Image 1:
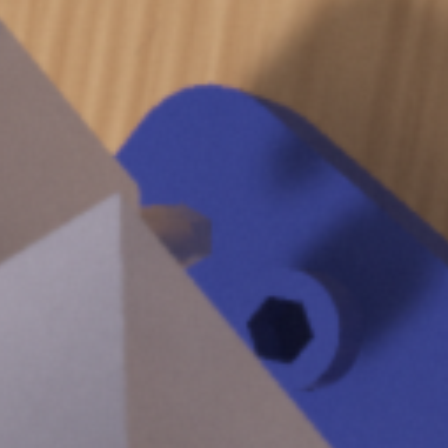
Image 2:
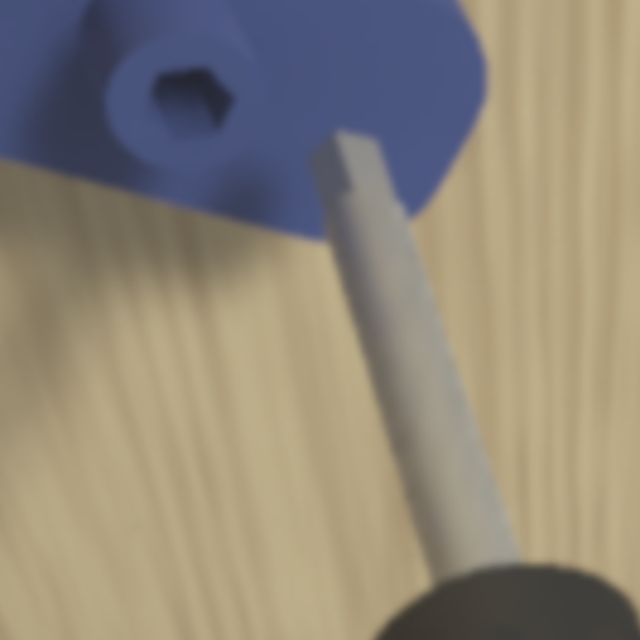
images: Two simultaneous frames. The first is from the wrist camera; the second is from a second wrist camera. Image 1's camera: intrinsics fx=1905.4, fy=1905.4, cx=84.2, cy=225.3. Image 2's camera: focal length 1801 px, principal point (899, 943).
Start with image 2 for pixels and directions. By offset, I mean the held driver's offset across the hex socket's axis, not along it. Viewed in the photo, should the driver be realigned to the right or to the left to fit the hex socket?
Left
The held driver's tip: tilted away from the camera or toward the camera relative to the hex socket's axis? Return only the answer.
Away
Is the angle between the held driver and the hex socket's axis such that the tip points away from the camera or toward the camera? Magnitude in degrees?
Away, 5.3°
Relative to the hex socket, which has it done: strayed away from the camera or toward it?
away
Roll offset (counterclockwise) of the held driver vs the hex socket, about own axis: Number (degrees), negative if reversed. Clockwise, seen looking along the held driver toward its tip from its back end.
-20.2
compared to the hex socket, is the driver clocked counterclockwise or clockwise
clockwise
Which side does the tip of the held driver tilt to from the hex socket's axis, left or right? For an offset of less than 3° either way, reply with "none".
Right
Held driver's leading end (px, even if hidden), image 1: (184, 236)
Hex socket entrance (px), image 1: (279, 329)
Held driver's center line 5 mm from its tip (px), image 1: (173, 238)
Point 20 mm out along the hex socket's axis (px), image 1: (220, 328)
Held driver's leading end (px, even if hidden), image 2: (346, 162)
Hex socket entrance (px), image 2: (188, 104)
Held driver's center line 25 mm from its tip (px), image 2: (397, 323)
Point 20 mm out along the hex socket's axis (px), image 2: (250, 246)
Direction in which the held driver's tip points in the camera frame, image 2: [-0.34, -0.83, 0.44]
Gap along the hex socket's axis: 0.6 mm
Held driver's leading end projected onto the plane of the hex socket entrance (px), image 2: (344, 158)
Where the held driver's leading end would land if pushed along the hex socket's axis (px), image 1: (186, 236)
